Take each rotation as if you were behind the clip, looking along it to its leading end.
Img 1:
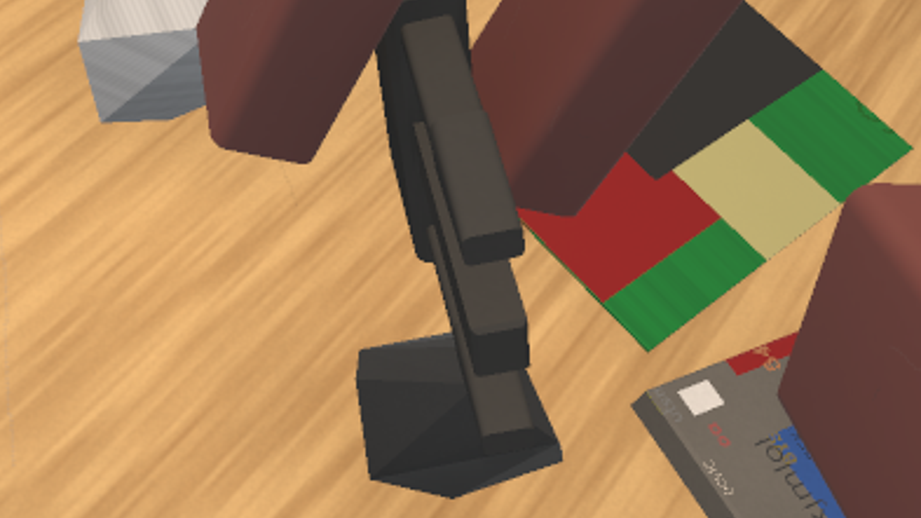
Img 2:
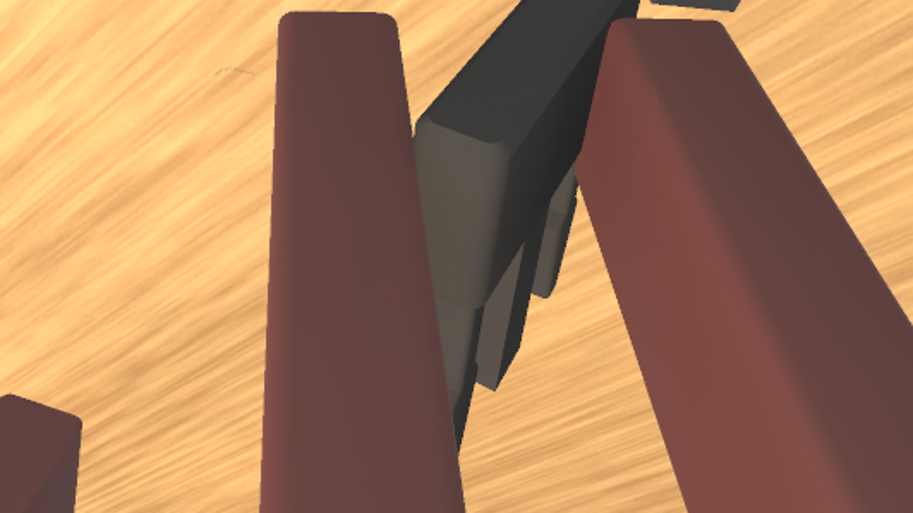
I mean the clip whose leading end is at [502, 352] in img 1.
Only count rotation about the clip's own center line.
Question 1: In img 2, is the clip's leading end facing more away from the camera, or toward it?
Away

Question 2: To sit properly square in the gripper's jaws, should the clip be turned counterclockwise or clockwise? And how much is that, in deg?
Counterclockwise, 31°

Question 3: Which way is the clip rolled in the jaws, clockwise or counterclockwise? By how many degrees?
Clockwise, 31°
